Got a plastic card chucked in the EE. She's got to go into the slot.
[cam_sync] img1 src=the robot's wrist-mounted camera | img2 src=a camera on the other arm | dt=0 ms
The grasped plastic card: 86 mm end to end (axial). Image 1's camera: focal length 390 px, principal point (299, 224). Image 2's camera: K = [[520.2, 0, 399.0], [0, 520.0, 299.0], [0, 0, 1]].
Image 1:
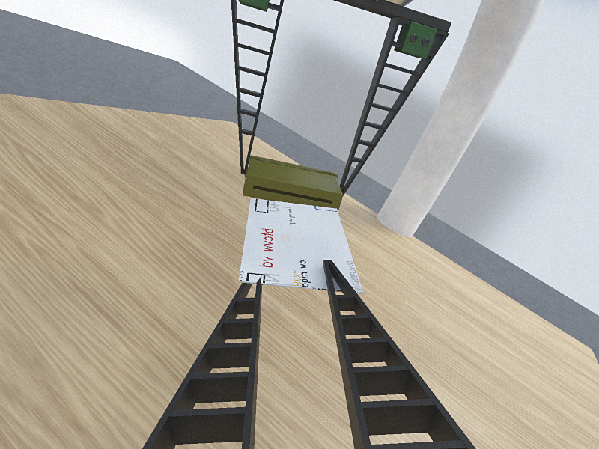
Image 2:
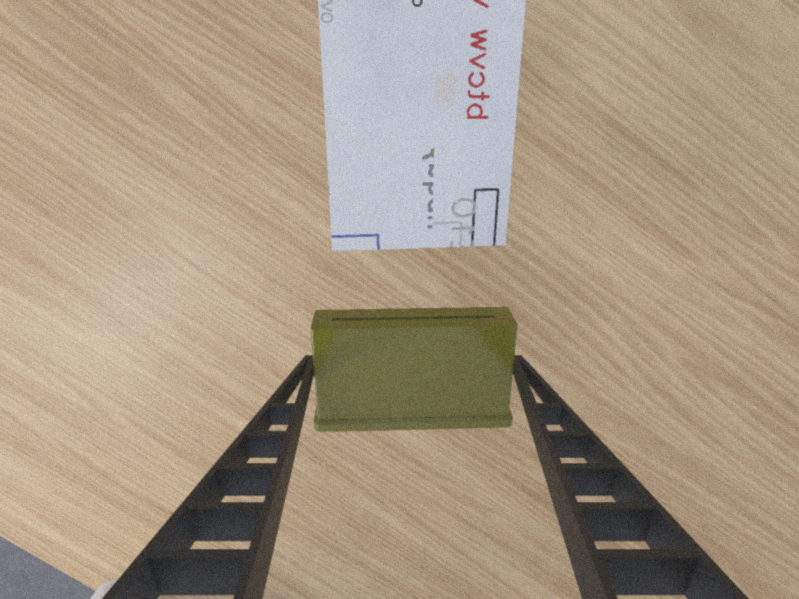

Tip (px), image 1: (294, 203)
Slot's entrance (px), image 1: (293, 194)
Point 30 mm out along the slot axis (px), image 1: (294, 214)
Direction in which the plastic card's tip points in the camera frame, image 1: [-0.05, -0.46, 0.88]
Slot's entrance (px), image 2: (413, 318)
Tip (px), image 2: (420, 247)
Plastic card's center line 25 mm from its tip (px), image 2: (421, 164)
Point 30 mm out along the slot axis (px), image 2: (414, 232)
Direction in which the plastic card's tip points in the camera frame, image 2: [0.00, 0.92, 0.40]
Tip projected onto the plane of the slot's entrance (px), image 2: (418, 324)
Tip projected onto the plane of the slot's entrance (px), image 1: (292, 187)
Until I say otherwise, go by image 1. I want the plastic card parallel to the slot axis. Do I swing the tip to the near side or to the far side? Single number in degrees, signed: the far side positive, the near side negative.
0.0
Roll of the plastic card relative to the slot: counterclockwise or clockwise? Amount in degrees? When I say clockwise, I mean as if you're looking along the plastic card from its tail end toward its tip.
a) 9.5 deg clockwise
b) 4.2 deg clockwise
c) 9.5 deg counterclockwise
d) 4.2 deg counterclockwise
d
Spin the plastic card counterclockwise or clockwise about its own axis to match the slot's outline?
Clockwise
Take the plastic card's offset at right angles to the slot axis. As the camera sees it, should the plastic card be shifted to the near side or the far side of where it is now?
the far side
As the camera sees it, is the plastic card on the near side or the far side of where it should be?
the near side
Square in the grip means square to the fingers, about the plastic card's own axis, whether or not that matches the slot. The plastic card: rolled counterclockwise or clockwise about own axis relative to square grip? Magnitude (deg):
Clockwise, 8.9 deg
